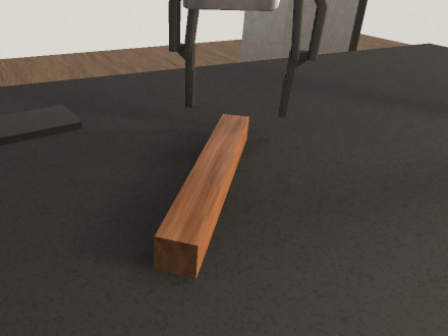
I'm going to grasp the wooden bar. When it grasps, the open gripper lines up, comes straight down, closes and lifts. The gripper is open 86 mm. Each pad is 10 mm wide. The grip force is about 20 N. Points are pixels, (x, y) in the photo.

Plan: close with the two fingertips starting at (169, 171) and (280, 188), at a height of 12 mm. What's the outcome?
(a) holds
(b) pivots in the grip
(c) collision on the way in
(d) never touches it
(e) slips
a
